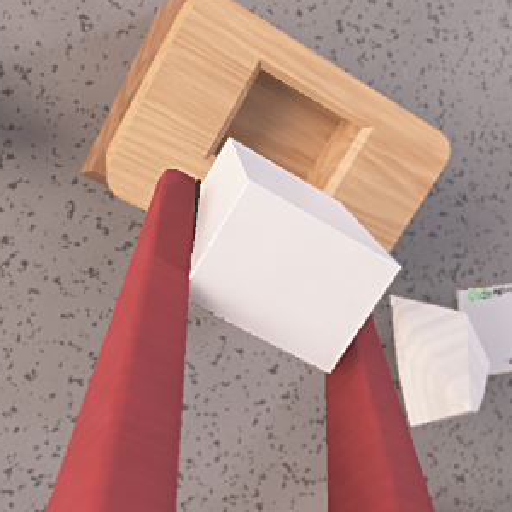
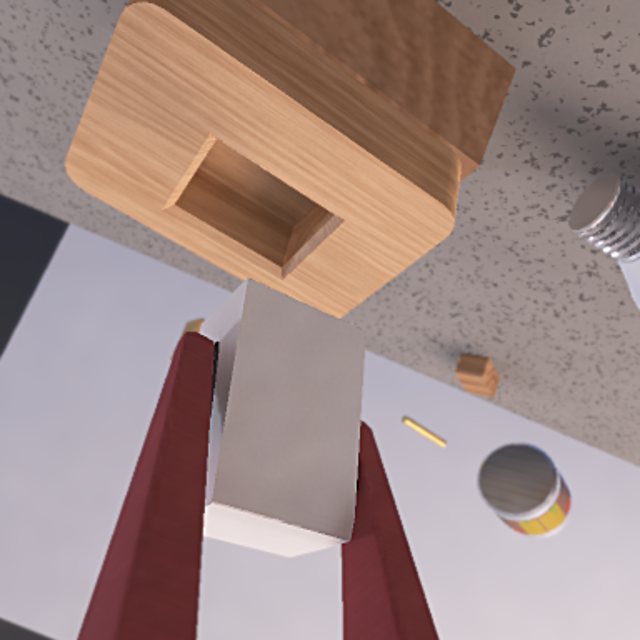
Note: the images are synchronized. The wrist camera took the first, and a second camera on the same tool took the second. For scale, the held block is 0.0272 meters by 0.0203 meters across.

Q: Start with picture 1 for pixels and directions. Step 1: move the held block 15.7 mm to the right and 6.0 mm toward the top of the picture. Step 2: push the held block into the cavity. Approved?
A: No. Tilt the held block's rear end 6 degrees to the right and 4 degrees toward the bottom of the picture, pivoting on its tip. Then make that move, and slide it straight in.
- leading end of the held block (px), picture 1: (260, 211)
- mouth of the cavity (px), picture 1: (290, 143)
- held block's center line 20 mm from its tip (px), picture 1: (272, 238)
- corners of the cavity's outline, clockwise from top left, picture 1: (262, 69), (363, 130), (315, 210), (213, 157)
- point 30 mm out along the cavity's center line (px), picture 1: (325, 173)
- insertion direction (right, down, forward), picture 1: [-0.22, -0.35, 0.91]
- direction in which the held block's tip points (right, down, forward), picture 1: [-0.11, -0.29, 0.95]
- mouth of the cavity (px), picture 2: (250, 215)
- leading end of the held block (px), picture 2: (282, 326)
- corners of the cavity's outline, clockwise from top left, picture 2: (214, 144), (333, 220), (279, 273), (171, 210)
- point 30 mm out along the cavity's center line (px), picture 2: (216, 311)
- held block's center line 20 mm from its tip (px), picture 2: (270, 415)
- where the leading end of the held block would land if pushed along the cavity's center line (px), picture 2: (315, 206)
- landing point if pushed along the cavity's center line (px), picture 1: (231, 169)
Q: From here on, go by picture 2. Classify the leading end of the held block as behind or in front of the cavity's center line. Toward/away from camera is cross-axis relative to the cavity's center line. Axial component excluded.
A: in front
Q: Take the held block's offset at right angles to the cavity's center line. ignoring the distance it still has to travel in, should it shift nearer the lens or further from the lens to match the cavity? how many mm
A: further from the lens, 9.3 mm
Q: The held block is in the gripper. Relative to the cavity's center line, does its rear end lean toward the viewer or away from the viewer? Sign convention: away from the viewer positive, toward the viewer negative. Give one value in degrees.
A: 3
